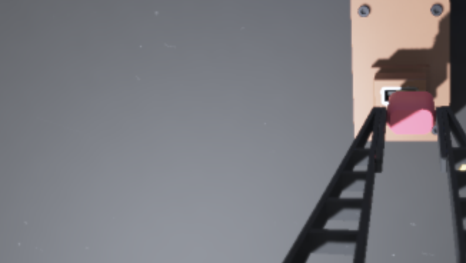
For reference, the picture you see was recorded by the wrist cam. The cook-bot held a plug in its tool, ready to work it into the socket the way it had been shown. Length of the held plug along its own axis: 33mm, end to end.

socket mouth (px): [400, 95]
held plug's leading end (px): [411, 96]
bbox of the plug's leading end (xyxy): [395, 90, 426, 101]
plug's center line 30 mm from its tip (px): [411, 119]
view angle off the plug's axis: 15 degrees

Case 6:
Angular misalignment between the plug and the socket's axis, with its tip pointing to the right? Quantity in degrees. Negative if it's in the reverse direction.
0

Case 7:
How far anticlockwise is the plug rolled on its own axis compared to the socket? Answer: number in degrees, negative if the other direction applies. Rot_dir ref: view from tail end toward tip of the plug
0

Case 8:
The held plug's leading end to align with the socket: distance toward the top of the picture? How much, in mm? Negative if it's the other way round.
-1

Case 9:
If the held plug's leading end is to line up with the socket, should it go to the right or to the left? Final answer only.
left

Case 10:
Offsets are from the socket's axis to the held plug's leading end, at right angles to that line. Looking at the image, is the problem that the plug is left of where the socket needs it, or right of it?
It's right of it.
